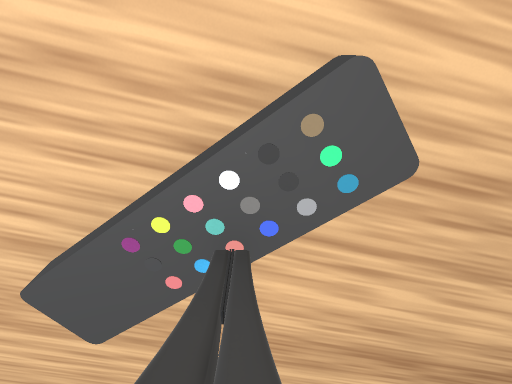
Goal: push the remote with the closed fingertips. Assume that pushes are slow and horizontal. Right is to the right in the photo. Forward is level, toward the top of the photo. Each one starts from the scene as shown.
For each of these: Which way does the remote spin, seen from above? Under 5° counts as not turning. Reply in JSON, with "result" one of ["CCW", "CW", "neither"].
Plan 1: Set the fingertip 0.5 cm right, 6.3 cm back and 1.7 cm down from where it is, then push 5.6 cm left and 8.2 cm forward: {"result": "CW"}
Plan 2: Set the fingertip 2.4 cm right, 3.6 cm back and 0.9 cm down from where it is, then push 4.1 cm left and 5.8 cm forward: {"result": "CCW"}
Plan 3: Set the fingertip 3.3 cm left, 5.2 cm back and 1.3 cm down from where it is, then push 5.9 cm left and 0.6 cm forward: {"result": "CW"}
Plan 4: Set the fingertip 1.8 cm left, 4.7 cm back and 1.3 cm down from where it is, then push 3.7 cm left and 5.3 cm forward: {"result": "CW"}
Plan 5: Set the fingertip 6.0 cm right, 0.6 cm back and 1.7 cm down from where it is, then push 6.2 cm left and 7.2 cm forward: {"result": "CCW"}
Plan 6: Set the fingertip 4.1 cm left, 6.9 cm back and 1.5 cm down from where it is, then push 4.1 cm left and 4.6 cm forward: {"result": "CW"}
